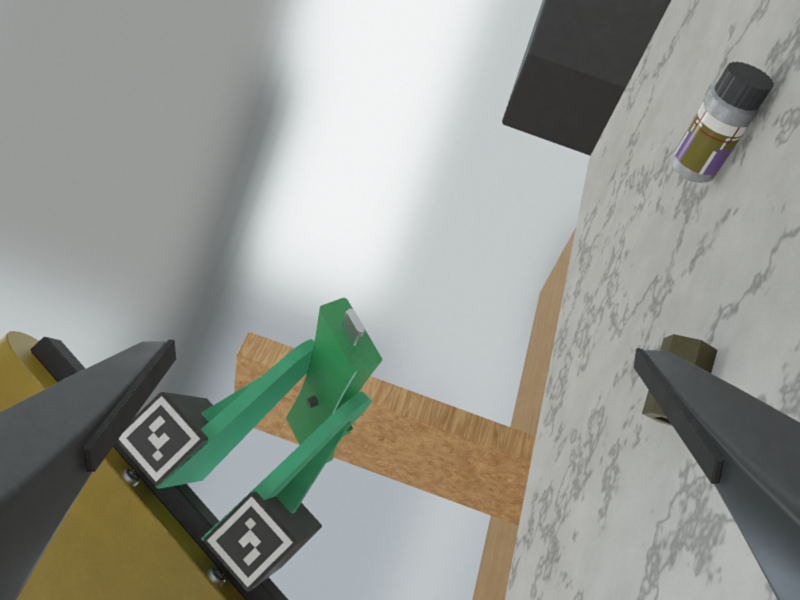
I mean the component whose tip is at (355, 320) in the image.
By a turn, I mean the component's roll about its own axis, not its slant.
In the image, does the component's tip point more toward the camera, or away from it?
Toward
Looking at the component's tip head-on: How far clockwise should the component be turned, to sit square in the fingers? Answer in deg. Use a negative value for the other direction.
-16
